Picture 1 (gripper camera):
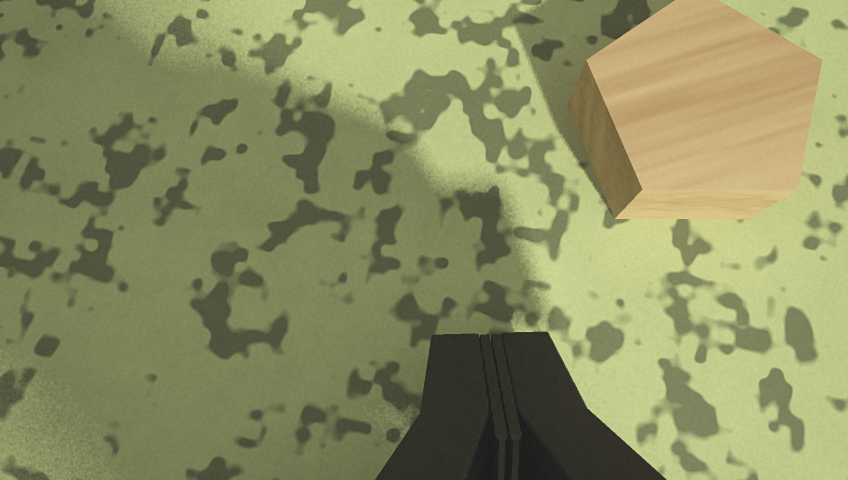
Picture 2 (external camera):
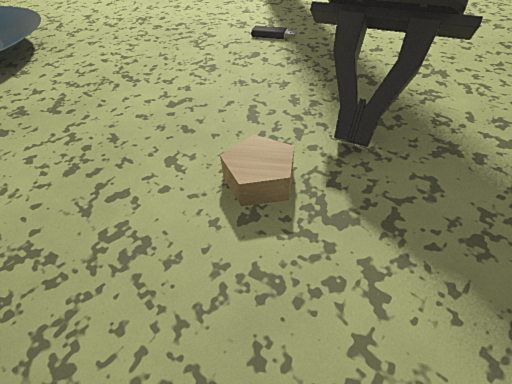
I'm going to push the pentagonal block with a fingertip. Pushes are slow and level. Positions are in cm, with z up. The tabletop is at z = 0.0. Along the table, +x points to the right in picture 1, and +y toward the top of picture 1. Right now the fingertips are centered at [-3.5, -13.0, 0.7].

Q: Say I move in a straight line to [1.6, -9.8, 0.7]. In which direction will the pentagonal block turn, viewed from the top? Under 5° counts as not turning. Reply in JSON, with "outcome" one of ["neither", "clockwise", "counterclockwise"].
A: {"outcome": "counterclockwise"}

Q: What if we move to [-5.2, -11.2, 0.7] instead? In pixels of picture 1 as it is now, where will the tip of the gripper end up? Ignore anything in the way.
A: [400, 277]

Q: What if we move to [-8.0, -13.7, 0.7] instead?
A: [243, 414]

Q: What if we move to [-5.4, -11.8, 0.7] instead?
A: [387, 309]
